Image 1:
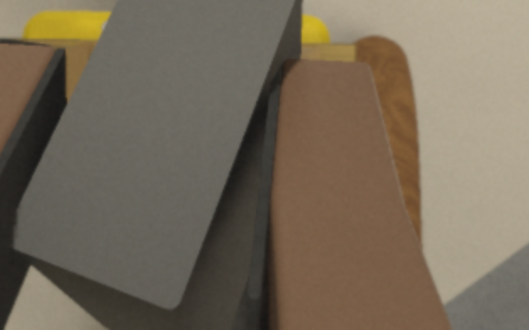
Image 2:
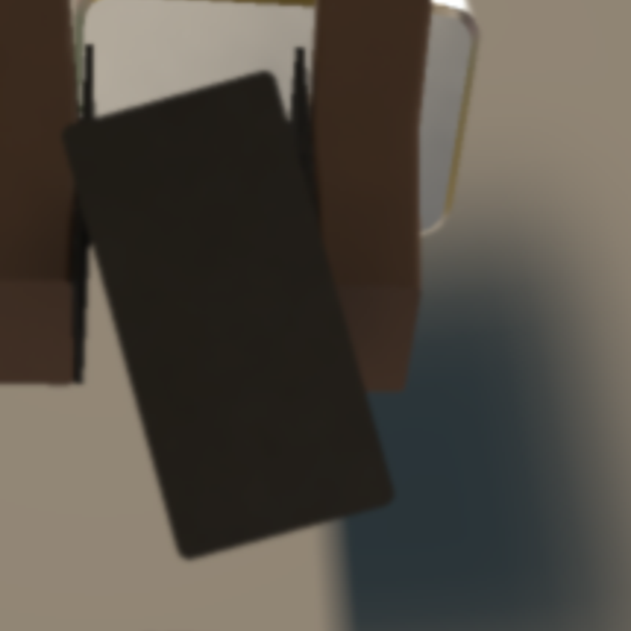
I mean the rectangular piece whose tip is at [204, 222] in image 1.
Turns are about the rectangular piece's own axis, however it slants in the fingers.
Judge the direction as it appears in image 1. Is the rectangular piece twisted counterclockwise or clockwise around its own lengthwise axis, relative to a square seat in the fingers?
clockwise
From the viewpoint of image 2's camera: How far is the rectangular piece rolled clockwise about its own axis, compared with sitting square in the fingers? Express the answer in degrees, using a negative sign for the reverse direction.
-17
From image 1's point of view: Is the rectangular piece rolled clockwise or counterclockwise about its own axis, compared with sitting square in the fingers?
clockwise
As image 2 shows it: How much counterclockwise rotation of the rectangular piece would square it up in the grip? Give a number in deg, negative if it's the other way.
-17
